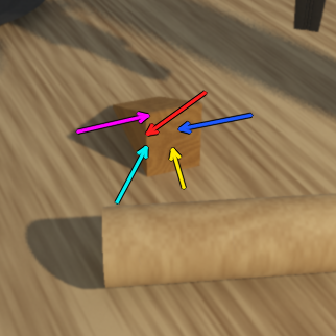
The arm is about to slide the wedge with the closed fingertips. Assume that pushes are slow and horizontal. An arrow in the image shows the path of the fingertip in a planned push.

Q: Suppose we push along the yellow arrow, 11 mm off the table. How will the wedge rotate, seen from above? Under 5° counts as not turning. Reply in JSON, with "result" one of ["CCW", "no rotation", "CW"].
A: {"result": "no rotation"}
